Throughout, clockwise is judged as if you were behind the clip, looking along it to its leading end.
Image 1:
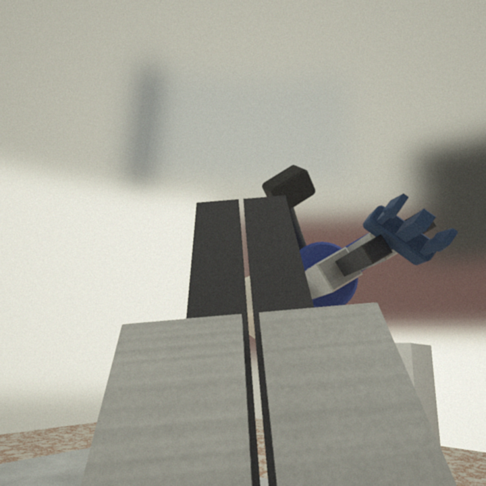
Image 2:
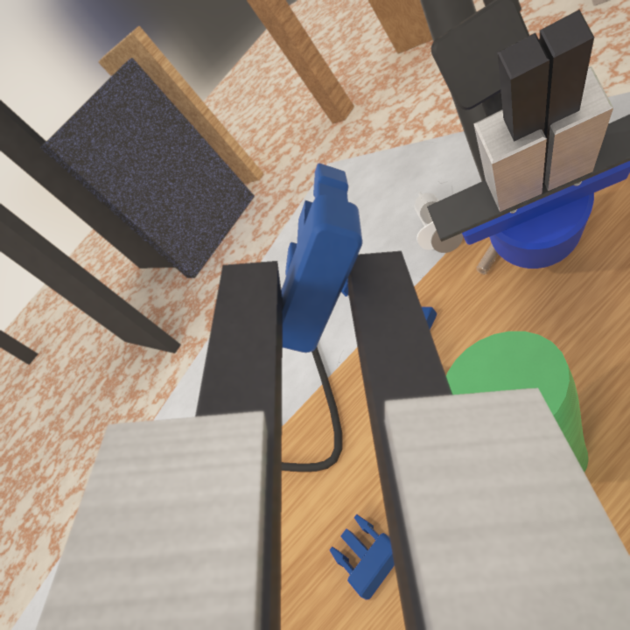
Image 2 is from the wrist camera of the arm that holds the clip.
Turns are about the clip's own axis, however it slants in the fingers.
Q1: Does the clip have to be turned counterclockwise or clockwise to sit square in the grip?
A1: Counterclockwise

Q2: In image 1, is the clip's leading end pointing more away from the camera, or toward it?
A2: Toward
